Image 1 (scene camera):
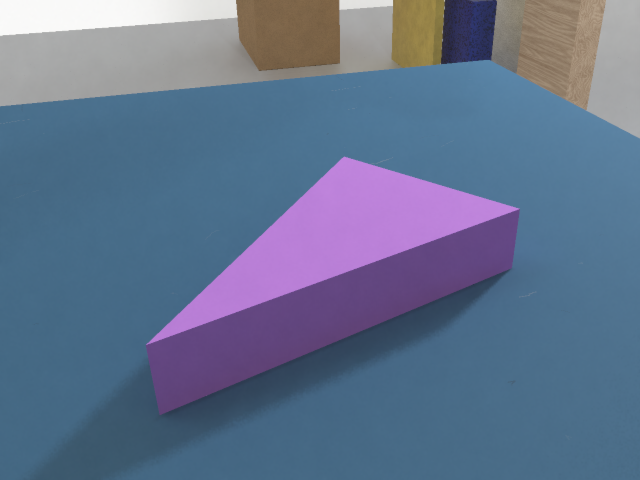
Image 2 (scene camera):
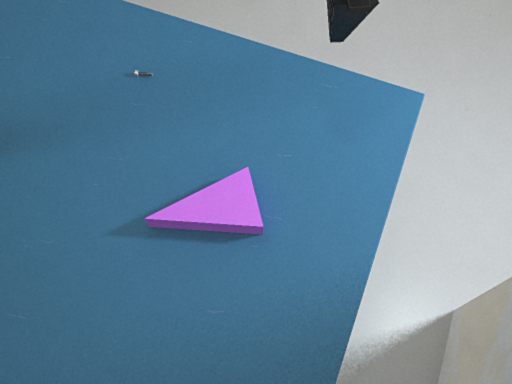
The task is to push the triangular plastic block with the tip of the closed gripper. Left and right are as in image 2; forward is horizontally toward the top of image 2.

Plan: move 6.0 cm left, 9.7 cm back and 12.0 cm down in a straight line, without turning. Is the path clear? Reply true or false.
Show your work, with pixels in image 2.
Path of the gripper's tip: (336, 39) to (271, 186)
Height above the table: 14.1 cm to 2.1 cm
Nothing is in the way.
Answer: true
